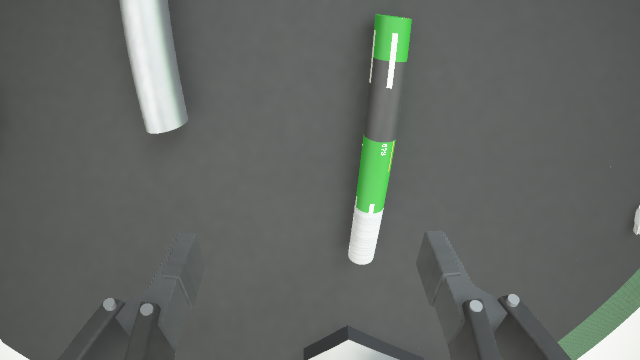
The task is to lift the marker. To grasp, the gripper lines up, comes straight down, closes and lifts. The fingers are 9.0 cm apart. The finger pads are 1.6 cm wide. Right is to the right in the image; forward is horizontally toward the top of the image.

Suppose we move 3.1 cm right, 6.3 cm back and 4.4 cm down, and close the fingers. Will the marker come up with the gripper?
No.

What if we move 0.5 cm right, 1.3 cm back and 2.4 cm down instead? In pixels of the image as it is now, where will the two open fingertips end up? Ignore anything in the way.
[228, 235] and [411, 233]

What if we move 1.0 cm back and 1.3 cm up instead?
[200, 290] and [422, 288]

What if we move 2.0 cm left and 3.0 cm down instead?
[179, 206] and [362, 206]

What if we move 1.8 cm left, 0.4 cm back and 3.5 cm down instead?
[189, 208] and [365, 208]

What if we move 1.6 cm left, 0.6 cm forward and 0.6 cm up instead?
[158, 247] and [387, 250]
